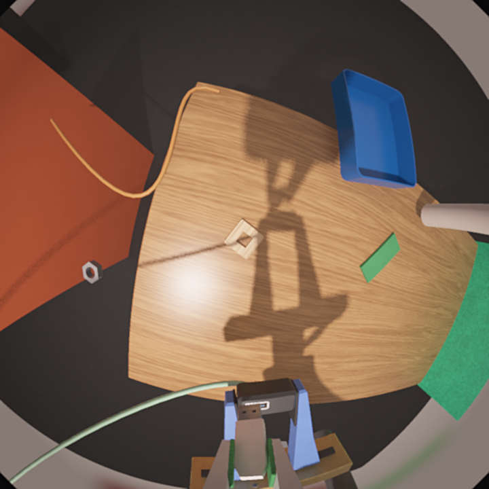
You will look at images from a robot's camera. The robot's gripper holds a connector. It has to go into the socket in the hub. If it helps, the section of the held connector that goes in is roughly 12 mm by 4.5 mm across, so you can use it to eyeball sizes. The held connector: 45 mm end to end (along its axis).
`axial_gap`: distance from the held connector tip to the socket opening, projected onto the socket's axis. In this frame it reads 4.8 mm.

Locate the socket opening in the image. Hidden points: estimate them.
(256, 406)
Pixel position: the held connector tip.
(249, 406)
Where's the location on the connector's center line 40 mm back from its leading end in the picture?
(251, 468)
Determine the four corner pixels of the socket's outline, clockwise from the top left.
(246, 404), (267, 402), (267, 407), (246, 409)
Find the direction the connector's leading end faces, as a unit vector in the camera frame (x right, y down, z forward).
[0.00, -0.15, 0.99]
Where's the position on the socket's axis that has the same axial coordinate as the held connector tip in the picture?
(258, 411)
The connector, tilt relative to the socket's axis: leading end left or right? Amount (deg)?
right, 7°
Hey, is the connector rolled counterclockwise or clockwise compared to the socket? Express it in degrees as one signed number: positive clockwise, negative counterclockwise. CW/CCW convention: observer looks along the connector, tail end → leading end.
-11
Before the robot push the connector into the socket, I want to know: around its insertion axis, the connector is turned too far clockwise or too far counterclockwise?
Too far counterclockwise
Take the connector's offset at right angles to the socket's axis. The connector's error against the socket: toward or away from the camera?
Toward
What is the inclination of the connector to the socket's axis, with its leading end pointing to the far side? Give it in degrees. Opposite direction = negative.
-6
